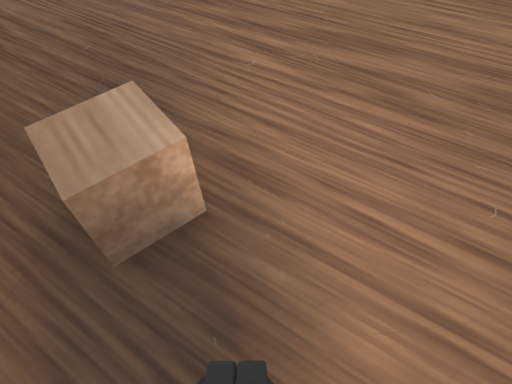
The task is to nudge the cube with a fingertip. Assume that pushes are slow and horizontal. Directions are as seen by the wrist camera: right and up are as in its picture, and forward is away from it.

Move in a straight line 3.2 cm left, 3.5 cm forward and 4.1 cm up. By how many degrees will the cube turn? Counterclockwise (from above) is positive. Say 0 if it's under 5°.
0
